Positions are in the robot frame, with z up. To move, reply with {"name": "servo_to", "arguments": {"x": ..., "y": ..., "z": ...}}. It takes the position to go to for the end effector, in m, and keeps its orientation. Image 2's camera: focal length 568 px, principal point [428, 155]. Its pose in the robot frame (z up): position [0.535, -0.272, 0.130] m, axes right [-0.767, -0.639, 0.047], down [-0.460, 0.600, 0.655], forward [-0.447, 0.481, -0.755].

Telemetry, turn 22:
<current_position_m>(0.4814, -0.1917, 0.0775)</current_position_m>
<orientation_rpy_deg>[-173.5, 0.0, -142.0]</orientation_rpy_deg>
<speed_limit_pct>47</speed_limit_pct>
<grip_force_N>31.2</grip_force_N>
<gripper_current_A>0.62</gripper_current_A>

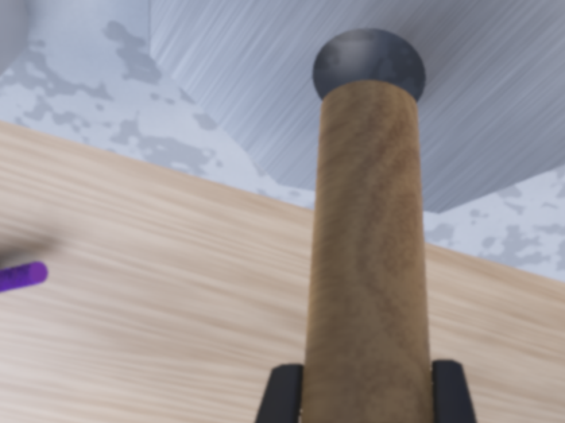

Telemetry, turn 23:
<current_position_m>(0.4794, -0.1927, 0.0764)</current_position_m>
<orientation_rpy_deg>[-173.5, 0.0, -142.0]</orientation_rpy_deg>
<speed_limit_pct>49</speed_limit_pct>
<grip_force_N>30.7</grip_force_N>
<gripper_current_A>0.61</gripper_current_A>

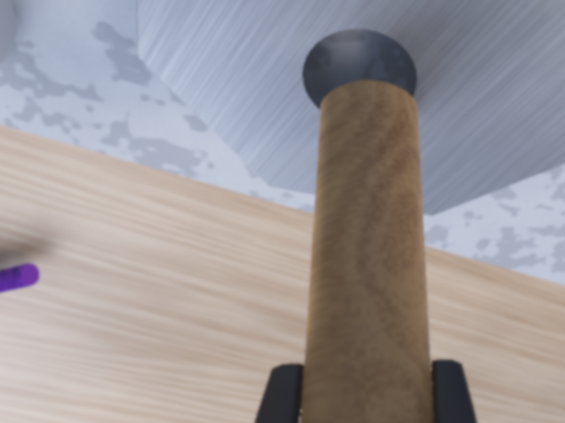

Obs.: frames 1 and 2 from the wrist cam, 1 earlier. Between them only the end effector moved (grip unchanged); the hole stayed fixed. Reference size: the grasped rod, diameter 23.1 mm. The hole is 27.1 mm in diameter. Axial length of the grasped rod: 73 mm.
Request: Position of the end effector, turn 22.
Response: (0.4814, -0.1917, 0.0775)

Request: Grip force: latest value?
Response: 30.7 N

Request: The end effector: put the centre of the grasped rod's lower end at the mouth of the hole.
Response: {"name": "servo_to", "arguments": {"x": 0.4843, "y": -0.1956, "z": 0.0735}}

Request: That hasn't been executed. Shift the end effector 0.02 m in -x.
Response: {"name": "servo_to", "arguments": {"x": 0.4594, "y": -0.1927, "z": 0.0764}}
